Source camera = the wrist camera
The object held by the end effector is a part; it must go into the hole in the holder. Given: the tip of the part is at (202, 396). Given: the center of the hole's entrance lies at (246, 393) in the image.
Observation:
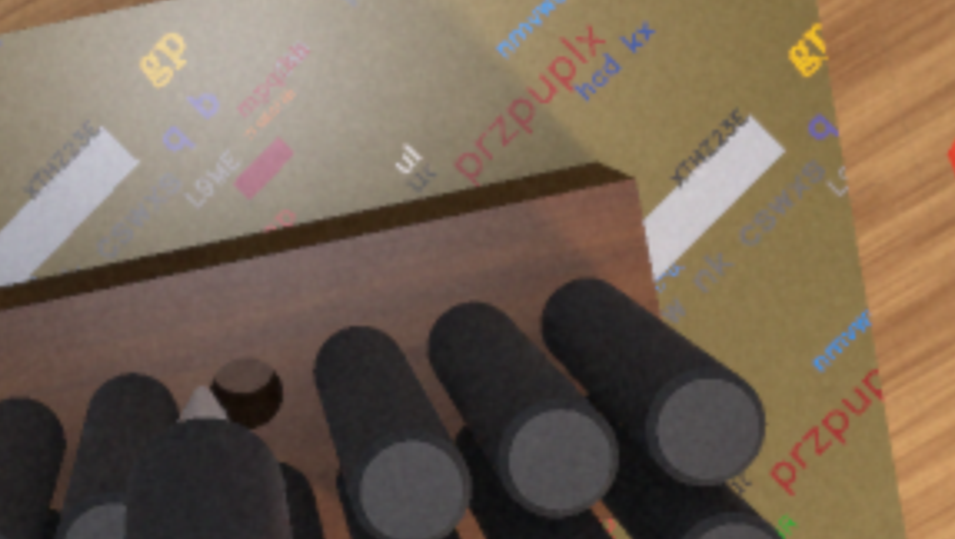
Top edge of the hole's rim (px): (246, 357)
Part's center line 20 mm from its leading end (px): (204, 465)
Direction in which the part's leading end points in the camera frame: [-0.04, -0.23, 0.97]
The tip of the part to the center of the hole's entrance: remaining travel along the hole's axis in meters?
Unclear from nearly end-on: about 0.0800 to 0.1090 m. A side view would help.
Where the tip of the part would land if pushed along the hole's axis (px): (199, 268)
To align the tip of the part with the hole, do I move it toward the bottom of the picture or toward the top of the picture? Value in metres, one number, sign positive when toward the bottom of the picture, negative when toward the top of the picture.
0.0169
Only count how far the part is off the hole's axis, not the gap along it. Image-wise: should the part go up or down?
Down
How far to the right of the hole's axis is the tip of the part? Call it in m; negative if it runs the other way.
-0.0062
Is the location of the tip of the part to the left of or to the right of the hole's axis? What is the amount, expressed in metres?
0.0062 m left
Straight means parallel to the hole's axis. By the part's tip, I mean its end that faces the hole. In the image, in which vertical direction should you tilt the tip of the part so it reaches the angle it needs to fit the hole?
Down
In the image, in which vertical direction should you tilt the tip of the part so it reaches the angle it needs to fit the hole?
Down
